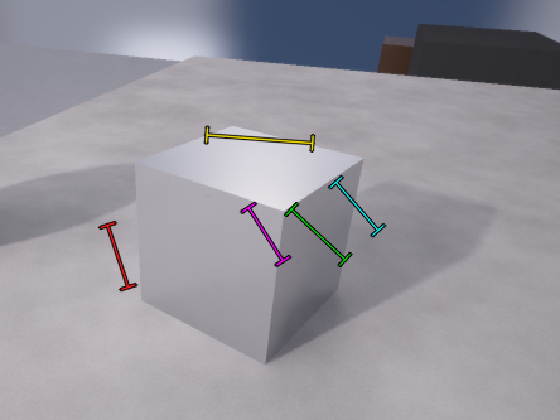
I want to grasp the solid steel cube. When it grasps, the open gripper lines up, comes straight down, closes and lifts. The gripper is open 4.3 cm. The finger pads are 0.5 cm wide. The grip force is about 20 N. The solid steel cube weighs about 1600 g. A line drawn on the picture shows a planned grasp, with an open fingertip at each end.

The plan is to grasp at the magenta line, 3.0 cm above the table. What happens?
A finger hits the solid steel cube on the way in.
